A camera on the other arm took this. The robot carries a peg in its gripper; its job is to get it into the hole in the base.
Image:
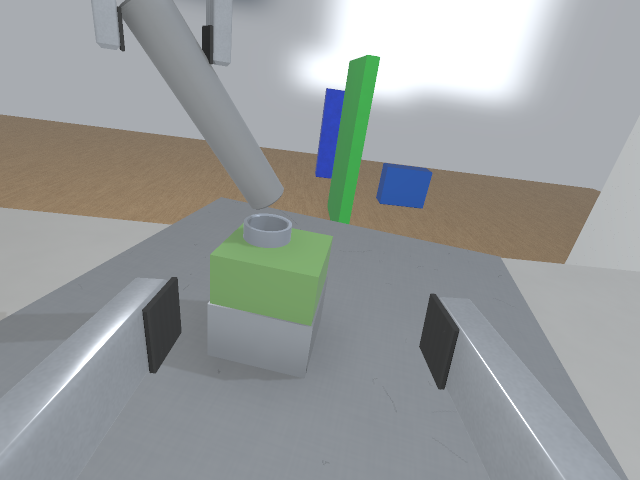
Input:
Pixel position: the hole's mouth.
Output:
[268, 222]

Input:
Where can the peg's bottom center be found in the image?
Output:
[268, 198]

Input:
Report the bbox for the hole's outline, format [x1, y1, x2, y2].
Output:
[248, 215, 287, 230]

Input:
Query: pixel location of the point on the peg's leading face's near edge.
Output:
[268, 206]

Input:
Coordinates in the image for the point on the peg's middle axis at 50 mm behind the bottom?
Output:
[223, 127]

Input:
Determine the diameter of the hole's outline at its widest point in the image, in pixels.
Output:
40 px

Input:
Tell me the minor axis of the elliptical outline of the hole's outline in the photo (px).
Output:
15 px

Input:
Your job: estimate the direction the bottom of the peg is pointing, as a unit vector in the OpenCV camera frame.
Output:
[0.42, 0.72, 0.55]

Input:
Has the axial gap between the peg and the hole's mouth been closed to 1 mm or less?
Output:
No

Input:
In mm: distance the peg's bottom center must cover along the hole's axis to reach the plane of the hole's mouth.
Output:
16.3 mm

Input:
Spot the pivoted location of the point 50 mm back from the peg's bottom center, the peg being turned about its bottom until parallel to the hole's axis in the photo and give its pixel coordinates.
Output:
[274, 116]

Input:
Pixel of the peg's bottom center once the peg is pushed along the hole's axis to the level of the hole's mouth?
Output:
[266, 222]

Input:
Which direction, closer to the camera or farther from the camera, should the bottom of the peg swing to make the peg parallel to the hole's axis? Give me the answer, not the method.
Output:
Closer

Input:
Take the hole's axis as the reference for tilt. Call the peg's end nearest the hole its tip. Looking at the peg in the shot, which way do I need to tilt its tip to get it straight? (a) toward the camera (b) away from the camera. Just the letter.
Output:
a

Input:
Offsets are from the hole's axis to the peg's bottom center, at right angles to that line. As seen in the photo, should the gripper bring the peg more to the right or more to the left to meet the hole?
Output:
It should bring it more to the right.

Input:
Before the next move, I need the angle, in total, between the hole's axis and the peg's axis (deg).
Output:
35°
